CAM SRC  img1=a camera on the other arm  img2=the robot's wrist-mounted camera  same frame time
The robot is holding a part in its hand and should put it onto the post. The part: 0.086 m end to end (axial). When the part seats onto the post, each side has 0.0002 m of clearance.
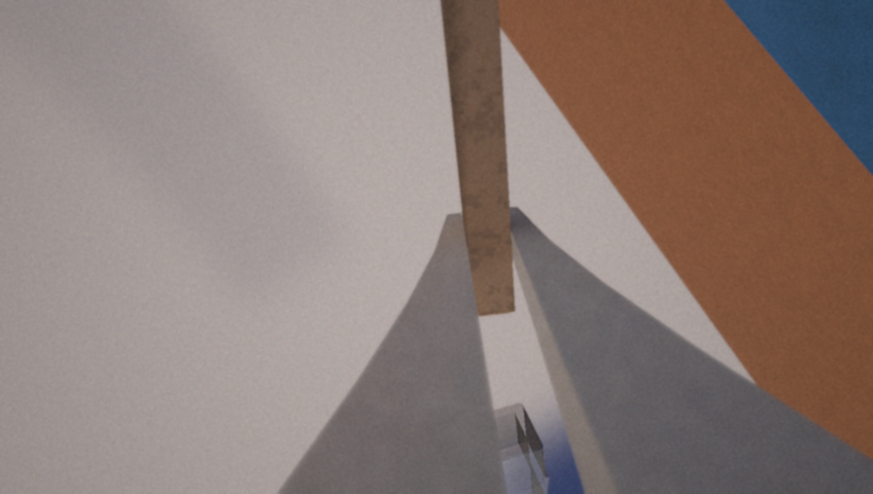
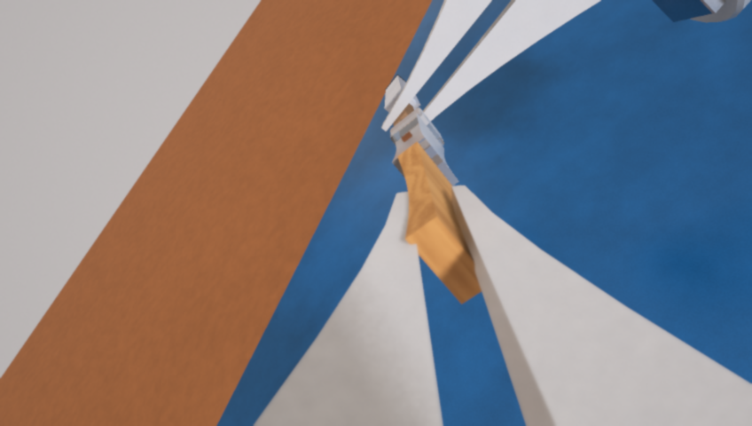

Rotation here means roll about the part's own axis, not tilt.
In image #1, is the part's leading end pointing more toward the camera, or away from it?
Toward

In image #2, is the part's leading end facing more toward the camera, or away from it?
Away

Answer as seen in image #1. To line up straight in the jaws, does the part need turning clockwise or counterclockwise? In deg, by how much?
Counterclockwise, 31 deg

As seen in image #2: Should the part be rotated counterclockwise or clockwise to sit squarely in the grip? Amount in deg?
Clockwise, 31 deg
